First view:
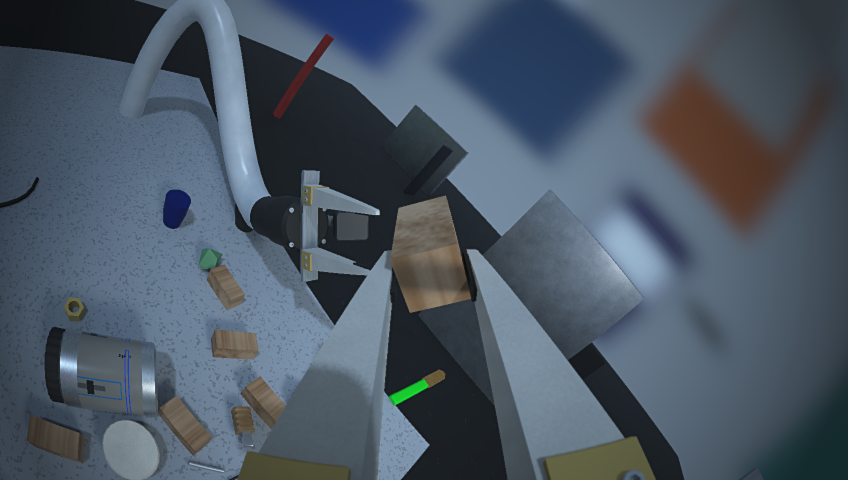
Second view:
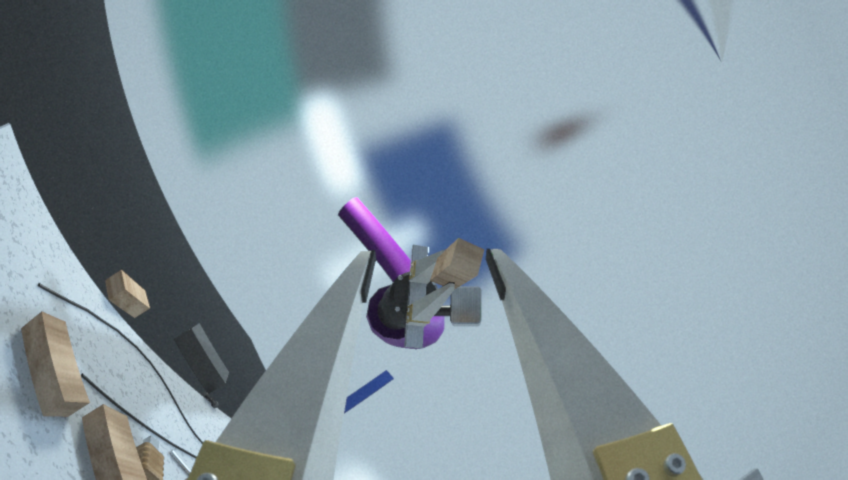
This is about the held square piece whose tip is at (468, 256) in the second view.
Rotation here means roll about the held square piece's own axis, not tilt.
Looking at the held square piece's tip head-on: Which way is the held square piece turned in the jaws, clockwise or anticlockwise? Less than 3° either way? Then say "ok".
clockwise
